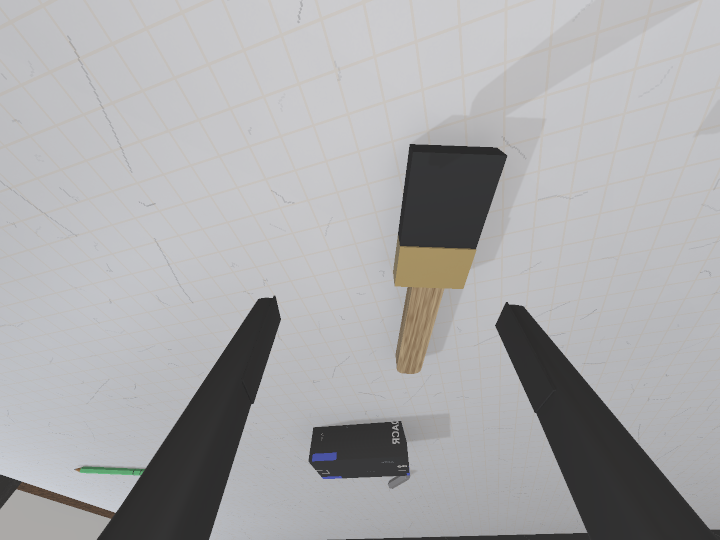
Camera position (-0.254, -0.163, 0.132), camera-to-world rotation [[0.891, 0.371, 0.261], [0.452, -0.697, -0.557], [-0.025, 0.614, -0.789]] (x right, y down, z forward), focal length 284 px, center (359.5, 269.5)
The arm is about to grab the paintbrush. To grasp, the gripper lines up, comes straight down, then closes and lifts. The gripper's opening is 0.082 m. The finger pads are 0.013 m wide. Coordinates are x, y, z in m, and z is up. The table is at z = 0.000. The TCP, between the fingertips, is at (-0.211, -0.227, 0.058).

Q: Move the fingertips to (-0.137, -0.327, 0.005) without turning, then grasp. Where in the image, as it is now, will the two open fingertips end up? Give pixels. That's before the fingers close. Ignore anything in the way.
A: (349, 370) and (454, 373)

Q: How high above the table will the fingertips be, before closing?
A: 0.005 m

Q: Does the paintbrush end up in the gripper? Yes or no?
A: No

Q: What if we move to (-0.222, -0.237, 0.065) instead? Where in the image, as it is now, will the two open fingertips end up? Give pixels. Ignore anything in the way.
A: (237, 331) and (465, 337)

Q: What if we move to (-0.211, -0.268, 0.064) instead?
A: (247, 377) and (435, 383)

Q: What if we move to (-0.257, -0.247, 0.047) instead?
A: (159, 281) and (364, 286)

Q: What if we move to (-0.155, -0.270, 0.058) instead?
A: (361, 397) and (524, 402)

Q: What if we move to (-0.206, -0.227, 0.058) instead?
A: (292, 313) and (511, 319)

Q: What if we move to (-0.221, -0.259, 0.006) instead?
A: (268, 271) and (412, 275)

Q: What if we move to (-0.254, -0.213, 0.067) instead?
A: (140, 247) and (433, 255)
